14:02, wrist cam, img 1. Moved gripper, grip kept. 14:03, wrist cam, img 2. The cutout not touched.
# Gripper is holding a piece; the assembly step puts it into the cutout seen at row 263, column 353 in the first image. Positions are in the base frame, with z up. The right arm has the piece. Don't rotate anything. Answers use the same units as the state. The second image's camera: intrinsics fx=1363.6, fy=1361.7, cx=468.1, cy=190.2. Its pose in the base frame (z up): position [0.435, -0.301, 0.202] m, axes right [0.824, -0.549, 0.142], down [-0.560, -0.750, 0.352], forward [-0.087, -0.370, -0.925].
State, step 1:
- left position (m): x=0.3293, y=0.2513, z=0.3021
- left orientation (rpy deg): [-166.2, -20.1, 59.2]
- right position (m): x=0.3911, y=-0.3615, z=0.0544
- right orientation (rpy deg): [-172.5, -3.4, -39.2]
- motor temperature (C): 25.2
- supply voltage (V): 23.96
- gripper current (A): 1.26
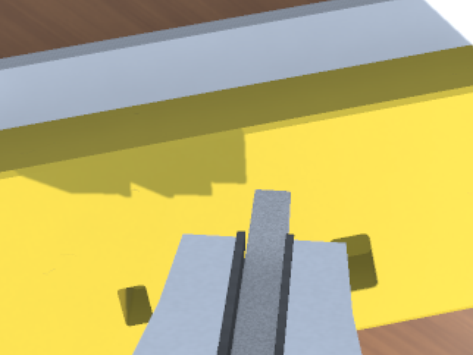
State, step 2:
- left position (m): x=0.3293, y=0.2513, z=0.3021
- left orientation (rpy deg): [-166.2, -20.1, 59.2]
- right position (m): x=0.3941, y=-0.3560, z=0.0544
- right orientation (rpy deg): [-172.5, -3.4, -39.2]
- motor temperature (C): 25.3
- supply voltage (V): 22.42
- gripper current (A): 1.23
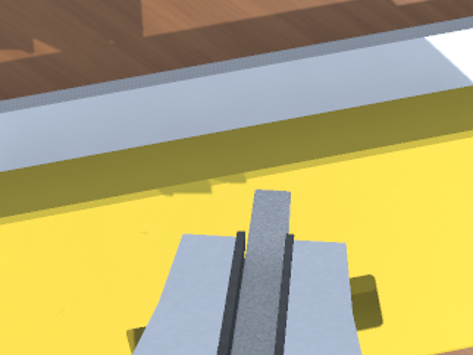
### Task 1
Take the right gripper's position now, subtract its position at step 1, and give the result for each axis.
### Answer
x=0.0030, y=0.0055, z=0.0000

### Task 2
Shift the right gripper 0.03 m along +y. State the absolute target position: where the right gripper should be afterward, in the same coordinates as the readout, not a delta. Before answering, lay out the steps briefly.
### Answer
Now at x=0.3941, y=-0.3560, z=0.0544
Move by x=0.0000, y=0.0300, z=0.0000
x: 0.3941 + 0.0000 = 0.3941
y: -0.3560 + 0.0300 = -0.3260
z: 0.0544 + 0.0000 = 0.0544
Answer: x=0.3941, y=-0.3260, z=0.0544
